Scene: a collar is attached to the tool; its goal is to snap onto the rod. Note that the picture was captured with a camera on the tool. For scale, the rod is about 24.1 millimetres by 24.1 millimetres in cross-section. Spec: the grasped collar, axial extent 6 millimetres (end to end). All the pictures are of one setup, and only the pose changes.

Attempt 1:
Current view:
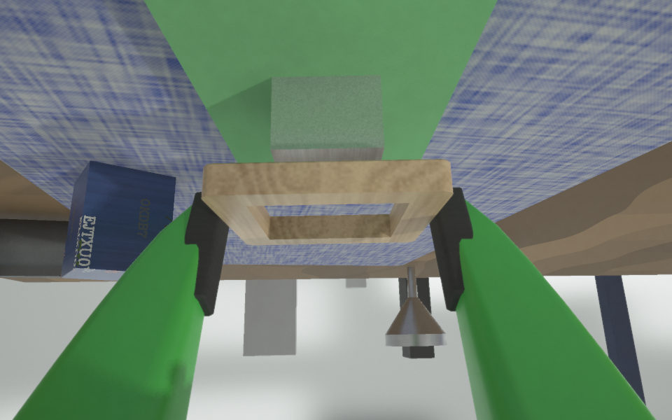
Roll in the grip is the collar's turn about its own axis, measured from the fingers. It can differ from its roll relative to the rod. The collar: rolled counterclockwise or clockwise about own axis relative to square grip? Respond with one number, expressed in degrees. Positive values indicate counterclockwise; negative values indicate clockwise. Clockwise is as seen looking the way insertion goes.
0

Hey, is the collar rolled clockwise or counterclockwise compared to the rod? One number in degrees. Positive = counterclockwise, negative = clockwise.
0

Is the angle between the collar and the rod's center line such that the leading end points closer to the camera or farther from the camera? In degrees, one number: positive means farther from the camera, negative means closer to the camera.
0

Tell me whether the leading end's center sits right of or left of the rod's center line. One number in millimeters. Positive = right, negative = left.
0

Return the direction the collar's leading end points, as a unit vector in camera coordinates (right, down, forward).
[-0.02, -0.96, 0.27]

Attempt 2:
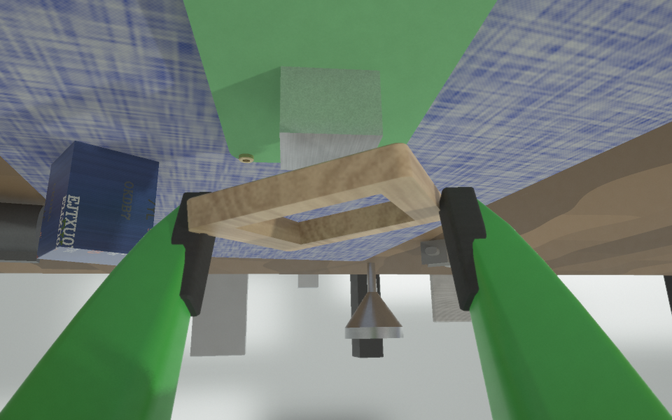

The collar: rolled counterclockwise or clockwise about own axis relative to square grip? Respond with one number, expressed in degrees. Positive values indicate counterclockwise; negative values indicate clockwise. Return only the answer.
21

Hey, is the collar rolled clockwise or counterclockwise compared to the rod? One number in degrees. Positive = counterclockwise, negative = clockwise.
28

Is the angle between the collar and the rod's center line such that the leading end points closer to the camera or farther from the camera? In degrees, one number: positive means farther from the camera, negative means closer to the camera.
-1

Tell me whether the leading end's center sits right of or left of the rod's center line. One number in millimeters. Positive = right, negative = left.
0

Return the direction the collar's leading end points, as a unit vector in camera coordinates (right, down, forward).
[-0.14, -0.96, 0.24]

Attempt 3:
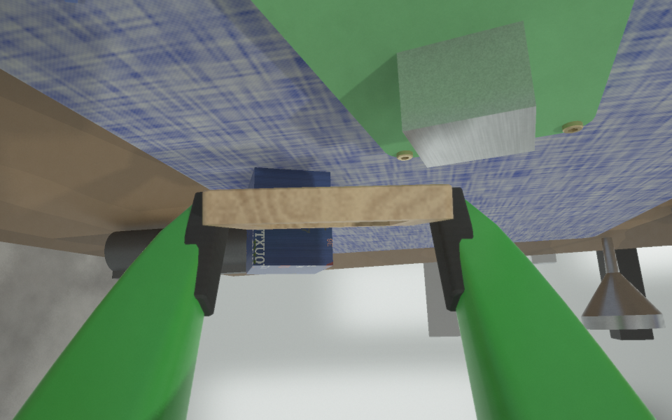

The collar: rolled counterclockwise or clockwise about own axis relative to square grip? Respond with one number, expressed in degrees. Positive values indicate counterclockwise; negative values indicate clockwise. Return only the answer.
0

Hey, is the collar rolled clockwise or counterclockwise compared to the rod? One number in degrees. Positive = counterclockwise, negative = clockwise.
-23

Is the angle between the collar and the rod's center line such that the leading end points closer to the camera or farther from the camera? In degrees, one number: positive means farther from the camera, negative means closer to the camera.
-10

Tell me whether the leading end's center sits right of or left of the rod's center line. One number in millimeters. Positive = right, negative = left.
-32

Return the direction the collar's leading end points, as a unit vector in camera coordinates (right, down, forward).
[-0.03, -1.00, 0.06]

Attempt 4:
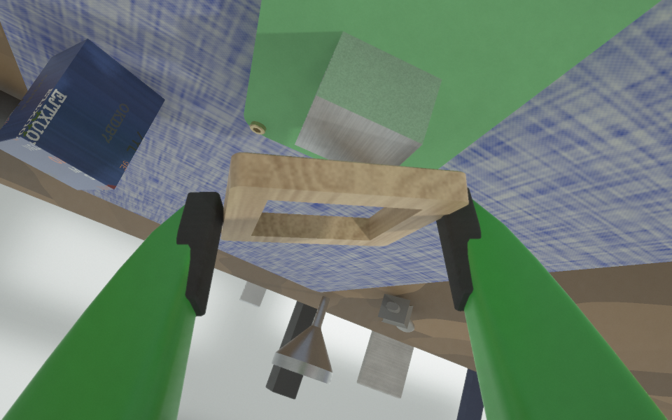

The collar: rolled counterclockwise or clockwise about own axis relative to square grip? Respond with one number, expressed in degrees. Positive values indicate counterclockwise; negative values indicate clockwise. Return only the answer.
-16

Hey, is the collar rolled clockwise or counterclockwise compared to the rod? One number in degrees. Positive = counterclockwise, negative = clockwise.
-1

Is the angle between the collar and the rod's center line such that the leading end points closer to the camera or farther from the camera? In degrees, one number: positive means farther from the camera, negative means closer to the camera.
-4

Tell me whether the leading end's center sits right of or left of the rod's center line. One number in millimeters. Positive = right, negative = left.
-1

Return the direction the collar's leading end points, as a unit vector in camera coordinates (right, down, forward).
[-0.02, -0.96, 0.27]

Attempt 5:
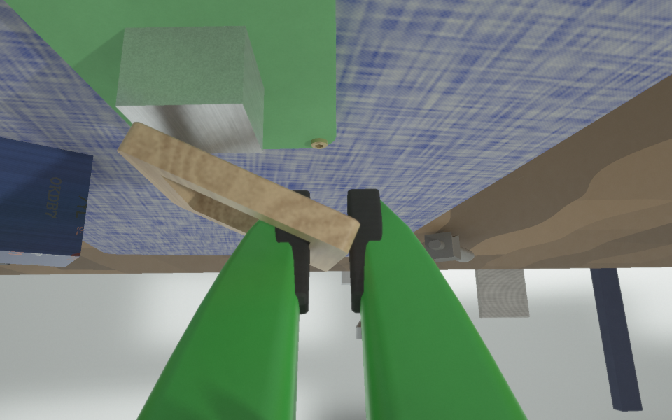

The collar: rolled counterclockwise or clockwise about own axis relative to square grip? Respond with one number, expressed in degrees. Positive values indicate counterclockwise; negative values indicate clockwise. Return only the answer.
-7

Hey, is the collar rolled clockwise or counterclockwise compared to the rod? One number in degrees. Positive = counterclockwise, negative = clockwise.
-7

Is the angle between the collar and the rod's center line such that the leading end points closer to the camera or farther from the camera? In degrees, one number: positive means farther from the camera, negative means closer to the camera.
-7

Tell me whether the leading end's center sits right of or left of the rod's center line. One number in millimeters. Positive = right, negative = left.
13

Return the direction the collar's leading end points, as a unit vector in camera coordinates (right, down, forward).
[0.40, -0.89, 0.24]

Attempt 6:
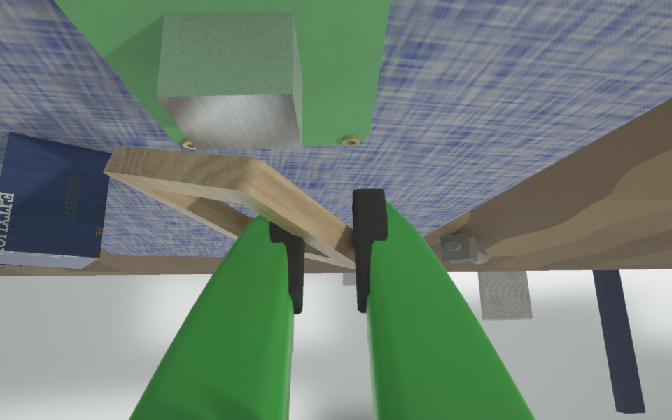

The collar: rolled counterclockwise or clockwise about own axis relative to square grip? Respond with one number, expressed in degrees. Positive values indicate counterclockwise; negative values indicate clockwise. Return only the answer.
31

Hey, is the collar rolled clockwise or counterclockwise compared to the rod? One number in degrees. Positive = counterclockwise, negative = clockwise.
31

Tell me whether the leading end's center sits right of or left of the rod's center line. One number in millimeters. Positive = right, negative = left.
3

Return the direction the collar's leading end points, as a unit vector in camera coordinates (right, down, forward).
[0.32, -0.91, 0.26]
